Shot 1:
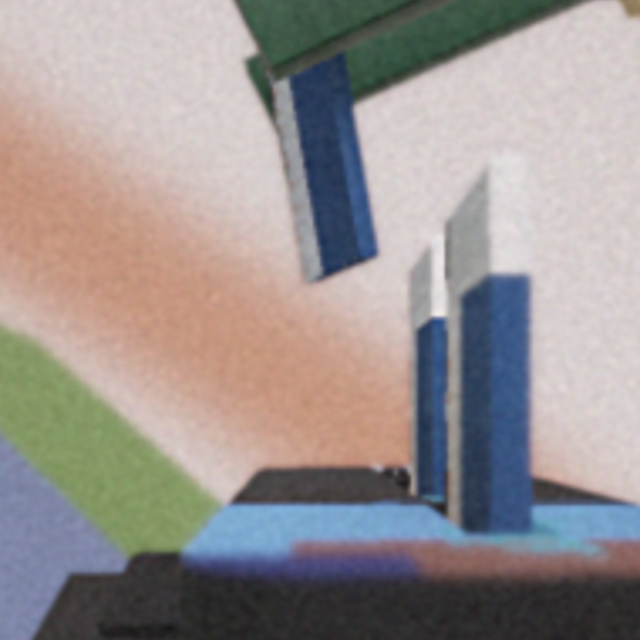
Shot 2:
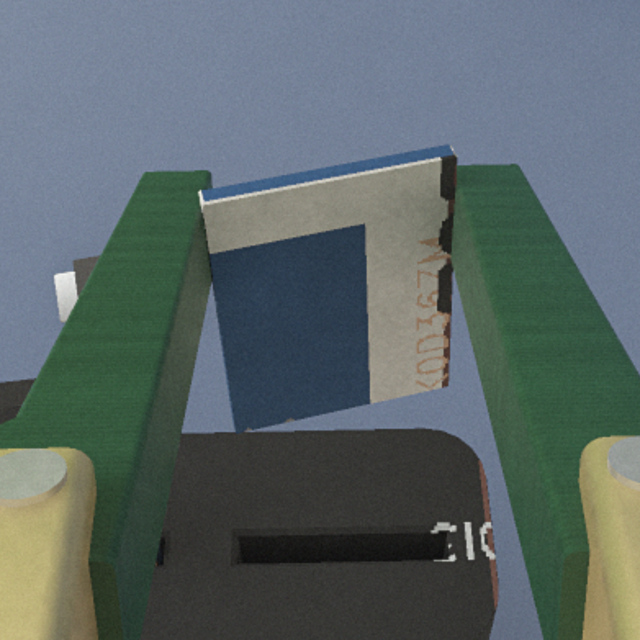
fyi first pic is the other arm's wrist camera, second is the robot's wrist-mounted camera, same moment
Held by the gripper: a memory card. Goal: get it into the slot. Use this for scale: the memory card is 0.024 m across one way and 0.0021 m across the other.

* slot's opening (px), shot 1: (403, 471)
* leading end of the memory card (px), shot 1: (339, 272)
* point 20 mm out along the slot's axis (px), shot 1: (403, 283)
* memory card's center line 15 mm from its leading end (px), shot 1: (315, 135)
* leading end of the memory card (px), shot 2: (341, 403)
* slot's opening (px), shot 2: (342, 545)
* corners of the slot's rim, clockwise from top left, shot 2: (237, 534), (447, 529), (449, 557), (236, 562)
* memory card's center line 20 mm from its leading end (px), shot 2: (334, 269)
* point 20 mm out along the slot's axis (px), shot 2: (341, 464)
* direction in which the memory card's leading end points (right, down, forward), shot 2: [0.04, 0.77, 0.64]
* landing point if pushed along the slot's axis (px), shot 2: (342, 493)
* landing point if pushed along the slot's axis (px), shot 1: (339, 471)
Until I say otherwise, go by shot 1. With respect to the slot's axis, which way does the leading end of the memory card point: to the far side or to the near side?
far side
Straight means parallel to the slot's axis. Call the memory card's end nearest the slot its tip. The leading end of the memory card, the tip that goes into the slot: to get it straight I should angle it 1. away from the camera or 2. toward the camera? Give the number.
2
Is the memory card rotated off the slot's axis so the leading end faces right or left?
right
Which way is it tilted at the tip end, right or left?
right
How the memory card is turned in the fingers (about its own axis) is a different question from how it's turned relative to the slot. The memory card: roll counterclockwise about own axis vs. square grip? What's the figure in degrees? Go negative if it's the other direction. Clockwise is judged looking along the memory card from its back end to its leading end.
+13.6
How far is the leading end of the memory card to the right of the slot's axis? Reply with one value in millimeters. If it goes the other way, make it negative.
-6.8
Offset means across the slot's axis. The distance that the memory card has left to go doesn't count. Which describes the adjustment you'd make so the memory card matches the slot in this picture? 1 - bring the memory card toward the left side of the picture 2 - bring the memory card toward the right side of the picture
2
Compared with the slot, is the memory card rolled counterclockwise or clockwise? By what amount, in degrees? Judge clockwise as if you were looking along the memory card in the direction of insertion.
counterclockwise, 13.7°
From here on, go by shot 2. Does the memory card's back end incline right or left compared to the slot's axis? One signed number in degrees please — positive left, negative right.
+1.5
